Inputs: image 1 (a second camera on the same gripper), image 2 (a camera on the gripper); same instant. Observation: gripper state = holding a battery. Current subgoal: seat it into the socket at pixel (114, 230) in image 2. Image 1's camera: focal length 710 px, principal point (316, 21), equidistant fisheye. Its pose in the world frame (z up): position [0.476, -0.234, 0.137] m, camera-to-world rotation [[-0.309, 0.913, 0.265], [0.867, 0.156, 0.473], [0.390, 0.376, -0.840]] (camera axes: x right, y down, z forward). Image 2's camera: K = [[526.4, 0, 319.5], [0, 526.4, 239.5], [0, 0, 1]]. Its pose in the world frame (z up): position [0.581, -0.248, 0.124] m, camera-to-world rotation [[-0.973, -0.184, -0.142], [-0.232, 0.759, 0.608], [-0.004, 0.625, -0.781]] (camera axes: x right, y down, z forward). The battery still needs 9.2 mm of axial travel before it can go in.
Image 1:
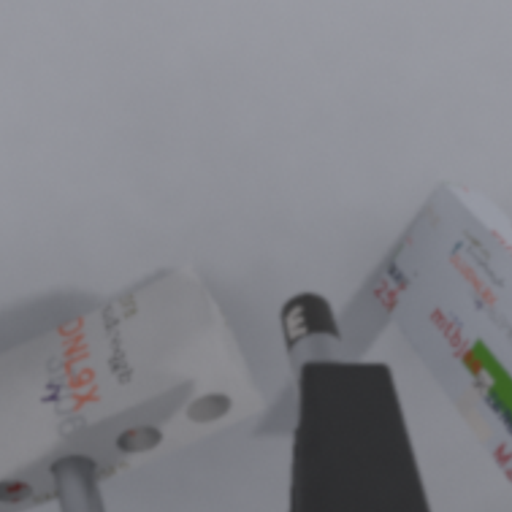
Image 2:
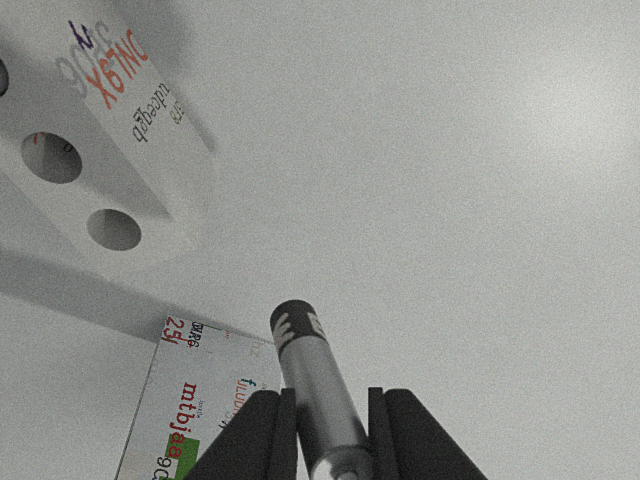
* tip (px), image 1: (305, 313)
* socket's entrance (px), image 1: (208, 408)
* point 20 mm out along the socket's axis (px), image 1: (235, 473)
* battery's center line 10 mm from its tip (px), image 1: (313, 340)
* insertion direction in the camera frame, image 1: [-0.39, -0.38, 0.84]
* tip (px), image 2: (292, 319)
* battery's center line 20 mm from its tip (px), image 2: (311, 374)
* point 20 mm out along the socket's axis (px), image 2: (81, 296)
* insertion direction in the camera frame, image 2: [0.00, -0.62, 0.78]
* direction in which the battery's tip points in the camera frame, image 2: [-0.22, -0.38, 0.90]
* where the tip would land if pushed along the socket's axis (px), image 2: (294, 290)
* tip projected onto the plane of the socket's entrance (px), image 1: (289, 284)
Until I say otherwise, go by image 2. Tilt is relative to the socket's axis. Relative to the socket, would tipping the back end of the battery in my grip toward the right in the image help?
No
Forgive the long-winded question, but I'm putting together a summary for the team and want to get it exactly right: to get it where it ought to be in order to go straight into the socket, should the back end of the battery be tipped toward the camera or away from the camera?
Away
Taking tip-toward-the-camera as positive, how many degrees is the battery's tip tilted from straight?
-19 degrees
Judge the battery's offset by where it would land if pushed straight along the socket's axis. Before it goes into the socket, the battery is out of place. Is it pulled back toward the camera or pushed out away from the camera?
Pushed out
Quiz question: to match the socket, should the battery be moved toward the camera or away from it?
Toward it
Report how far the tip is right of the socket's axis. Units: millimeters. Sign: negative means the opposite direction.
42
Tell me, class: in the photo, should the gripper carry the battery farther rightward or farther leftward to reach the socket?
It should carry it farther leftward.
